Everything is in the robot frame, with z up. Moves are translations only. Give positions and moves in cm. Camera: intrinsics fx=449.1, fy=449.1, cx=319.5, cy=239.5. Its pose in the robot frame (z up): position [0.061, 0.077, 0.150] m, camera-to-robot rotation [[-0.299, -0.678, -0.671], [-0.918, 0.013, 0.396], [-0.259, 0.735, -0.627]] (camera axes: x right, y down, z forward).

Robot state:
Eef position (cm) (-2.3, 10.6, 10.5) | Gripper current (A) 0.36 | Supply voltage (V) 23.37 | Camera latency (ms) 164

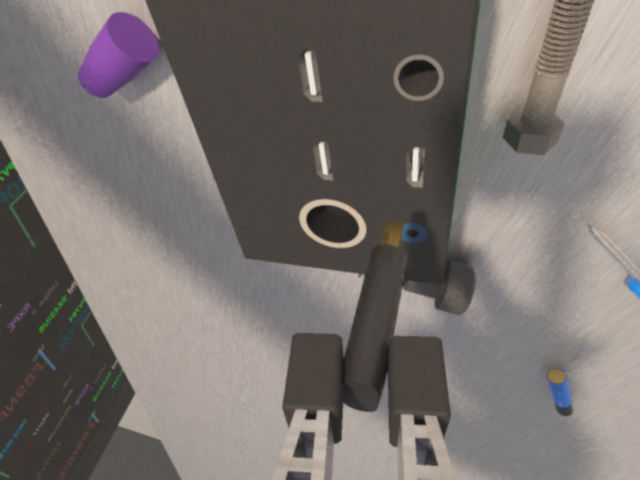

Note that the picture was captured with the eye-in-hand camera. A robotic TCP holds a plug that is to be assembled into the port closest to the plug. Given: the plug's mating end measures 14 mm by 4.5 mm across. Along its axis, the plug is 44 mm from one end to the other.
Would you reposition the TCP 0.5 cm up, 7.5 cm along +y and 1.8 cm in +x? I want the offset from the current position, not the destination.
(1.8, 7.5, 0.5)
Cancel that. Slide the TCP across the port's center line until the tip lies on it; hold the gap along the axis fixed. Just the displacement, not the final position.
(0.3, -0.3, 0.0)
